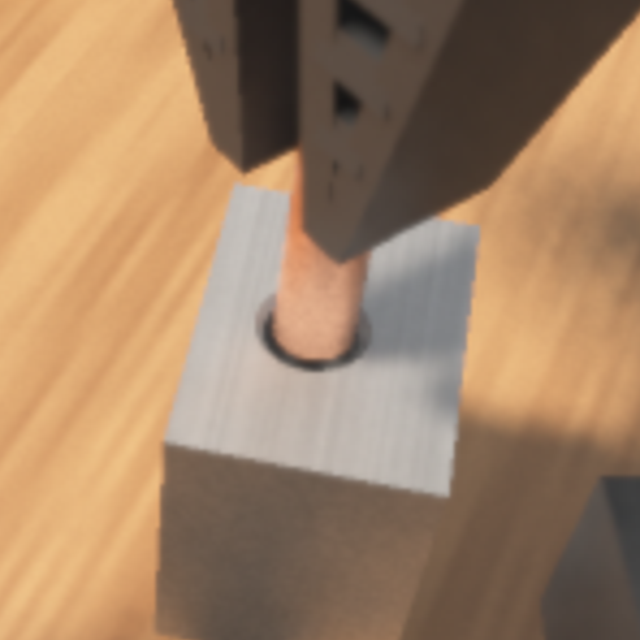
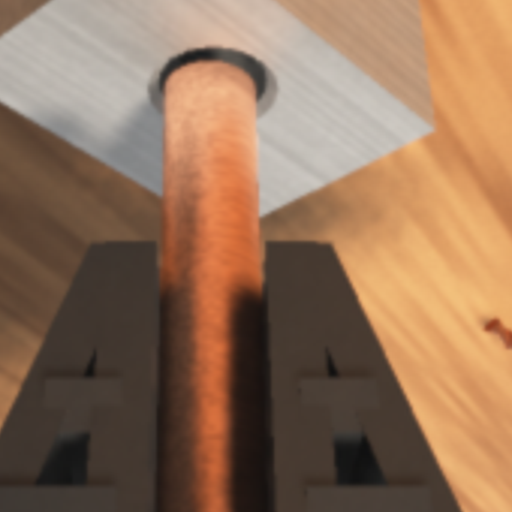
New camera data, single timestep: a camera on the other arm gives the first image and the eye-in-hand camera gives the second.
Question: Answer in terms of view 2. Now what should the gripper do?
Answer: It's lined up and straight, so push it straight in.
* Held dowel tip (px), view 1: (314, 328)
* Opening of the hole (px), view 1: (313, 327)
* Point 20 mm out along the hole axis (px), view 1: (343, 155)
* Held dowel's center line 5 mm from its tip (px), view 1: (320, 289)
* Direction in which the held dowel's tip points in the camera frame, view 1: [-0.03, 0.59, 0.81]
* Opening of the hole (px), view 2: (212, 90)
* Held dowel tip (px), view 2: (209, 91)
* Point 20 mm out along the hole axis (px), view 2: (213, 309)
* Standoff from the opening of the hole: 0.2 mm
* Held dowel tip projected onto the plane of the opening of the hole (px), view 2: (209, 89)
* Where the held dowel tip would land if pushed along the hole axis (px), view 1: (314, 329)
